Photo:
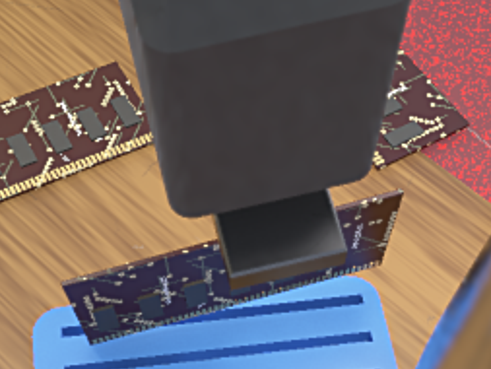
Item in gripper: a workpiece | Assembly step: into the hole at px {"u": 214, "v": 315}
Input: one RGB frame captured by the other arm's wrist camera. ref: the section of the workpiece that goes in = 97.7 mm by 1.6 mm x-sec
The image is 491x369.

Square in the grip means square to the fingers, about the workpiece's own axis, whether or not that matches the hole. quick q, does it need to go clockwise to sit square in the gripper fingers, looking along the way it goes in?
yes
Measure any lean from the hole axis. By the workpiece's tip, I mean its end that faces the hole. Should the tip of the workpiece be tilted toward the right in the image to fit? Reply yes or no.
no
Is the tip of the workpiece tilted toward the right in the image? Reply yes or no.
yes
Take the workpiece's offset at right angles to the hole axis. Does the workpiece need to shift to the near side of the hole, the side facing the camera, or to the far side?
near
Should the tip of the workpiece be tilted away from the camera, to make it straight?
No
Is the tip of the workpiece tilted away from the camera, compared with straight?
Yes
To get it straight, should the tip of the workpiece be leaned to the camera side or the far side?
Lean it 9° to the camera side.
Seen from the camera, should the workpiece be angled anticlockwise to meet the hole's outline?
No
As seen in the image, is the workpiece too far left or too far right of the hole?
Too far right
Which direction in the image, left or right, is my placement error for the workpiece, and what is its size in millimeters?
Right, 7.0 mm
